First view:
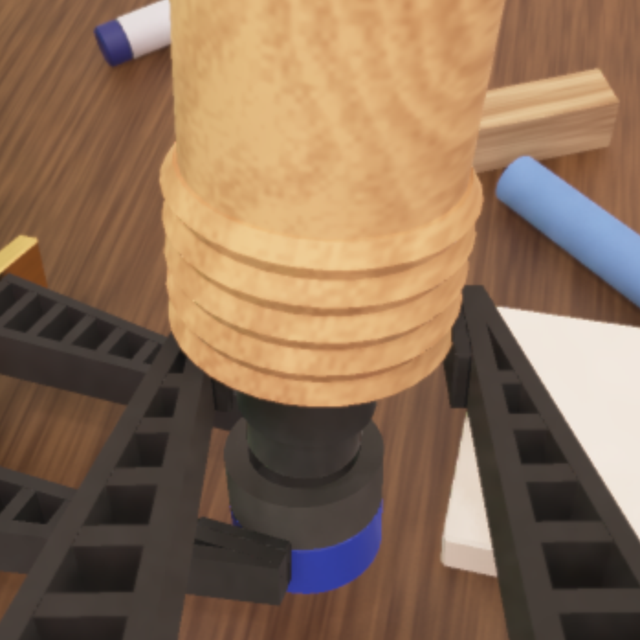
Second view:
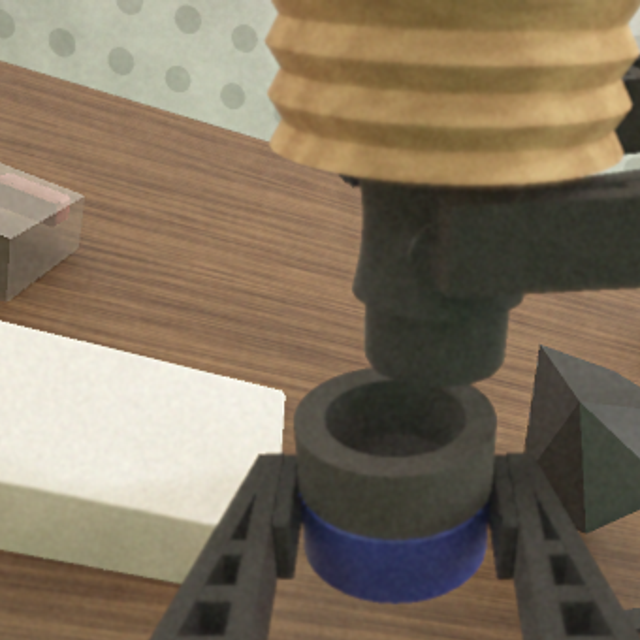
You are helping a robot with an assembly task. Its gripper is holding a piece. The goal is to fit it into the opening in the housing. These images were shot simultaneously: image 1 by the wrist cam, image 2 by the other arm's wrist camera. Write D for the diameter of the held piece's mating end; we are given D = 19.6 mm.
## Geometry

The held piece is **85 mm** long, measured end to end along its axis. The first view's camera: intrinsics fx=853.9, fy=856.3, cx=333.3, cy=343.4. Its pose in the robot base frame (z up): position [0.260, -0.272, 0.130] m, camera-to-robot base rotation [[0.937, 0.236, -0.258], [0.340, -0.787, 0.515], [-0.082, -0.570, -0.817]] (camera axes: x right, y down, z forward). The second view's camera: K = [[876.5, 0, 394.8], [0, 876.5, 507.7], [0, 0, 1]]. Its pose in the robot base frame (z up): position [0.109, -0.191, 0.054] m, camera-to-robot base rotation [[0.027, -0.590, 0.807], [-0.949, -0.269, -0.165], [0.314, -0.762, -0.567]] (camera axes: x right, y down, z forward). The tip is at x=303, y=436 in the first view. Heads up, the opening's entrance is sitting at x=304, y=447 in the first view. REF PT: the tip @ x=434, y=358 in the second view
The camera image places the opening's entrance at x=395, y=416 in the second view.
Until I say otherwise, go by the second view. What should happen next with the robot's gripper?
Tilt the piece's back end 5.8 deg to the near side, pivoting on its tip. Move the piece 0.0054 m left and 0.0024 m to the near side. Then guide it straight in.
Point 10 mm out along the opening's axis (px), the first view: x=302, y=405
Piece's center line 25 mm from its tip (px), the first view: x=312, y=323
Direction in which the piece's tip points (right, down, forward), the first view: [-0.07, 0.76, 0.64]
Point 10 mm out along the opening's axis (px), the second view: x=395, y=354
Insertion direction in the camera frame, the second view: [0.00, 0.78, 0.62]
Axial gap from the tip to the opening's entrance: 0.0081 m
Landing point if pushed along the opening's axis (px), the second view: x=432, y=408
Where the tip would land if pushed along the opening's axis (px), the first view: x=305, y=470
